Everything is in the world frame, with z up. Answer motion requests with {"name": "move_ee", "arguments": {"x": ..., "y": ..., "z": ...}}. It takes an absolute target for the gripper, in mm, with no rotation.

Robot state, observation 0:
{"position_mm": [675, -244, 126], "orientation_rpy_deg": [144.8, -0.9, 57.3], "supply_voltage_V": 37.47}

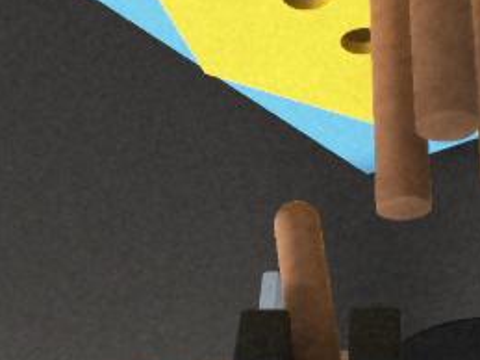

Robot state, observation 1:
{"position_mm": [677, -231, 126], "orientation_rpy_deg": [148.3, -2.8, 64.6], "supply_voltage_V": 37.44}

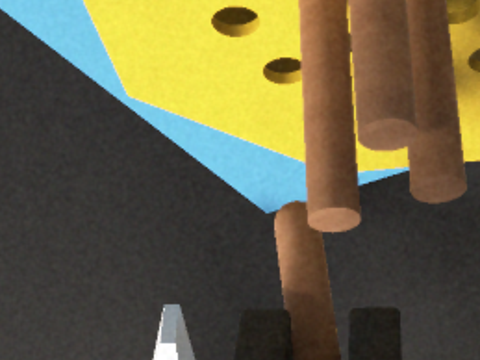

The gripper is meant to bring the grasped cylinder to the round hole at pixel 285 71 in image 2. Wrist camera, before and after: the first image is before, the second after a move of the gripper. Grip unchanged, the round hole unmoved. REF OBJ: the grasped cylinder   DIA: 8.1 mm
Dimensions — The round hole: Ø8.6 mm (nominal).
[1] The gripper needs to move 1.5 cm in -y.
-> {"name": "move_ee", "arguments": {"x": 677, "y": -246, "z": 126}}
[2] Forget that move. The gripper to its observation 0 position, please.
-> {"name": "move_ee", "arguments": {"x": 675, "y": -244, "z": 126}}
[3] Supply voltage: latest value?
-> 37.44 V
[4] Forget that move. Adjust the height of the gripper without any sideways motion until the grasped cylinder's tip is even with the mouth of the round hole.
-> {"name": "move_ee", "arguments": {"x": 677, "y": -231, "z": 97}}
